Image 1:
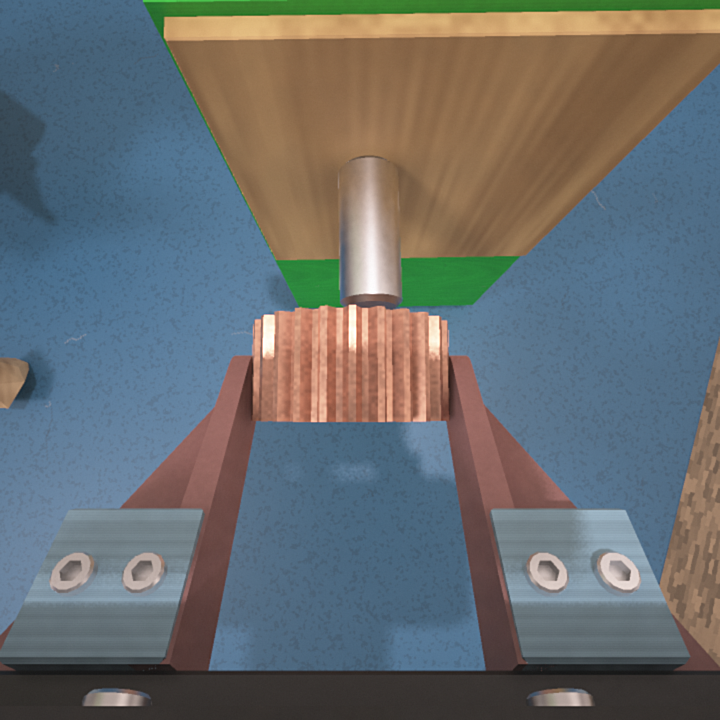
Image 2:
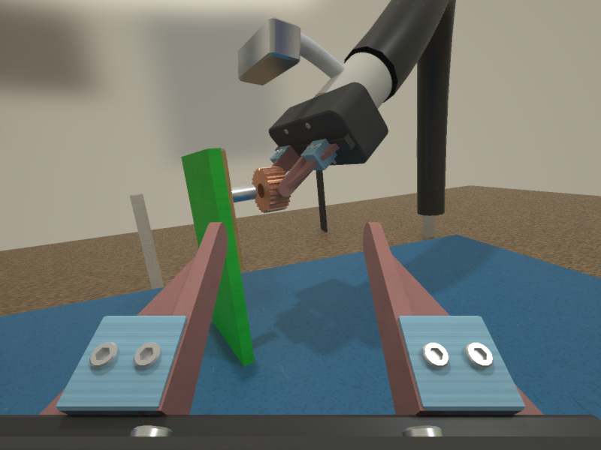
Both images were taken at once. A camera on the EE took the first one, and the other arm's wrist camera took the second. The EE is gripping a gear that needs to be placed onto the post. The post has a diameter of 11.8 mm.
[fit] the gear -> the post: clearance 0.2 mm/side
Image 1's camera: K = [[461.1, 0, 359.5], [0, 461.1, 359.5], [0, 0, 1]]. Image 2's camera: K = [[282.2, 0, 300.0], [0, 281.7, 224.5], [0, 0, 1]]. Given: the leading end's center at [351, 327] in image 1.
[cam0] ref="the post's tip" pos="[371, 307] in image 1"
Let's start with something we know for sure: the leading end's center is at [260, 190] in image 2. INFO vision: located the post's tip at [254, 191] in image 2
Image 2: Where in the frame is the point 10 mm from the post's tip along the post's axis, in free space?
[265, 189]

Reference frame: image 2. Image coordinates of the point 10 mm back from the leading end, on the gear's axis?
[272, 189]

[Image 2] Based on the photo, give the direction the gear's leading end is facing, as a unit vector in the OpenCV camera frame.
[-0.84, 0.19, -0.51]

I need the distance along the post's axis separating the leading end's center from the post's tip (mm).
3.8 mm

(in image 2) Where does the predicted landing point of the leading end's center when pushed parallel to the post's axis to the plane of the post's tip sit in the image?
[256, 191]

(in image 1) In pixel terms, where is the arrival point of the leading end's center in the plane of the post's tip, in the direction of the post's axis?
[350, 307]

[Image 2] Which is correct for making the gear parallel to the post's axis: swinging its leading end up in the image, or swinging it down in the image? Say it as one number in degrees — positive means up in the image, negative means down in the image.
-1.2

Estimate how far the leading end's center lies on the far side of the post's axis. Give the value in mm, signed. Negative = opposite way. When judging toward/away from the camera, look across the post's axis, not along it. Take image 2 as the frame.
-3.8

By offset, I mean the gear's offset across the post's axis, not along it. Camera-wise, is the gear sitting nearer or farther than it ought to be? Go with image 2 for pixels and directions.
nearer

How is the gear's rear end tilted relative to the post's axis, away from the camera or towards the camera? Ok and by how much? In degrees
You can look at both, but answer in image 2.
towards, 1.0 deg

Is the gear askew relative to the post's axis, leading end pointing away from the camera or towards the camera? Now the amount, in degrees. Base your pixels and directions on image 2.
away, 1.0 deg

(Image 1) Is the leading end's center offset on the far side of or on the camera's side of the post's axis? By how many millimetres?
camera's side, 0.2 mm
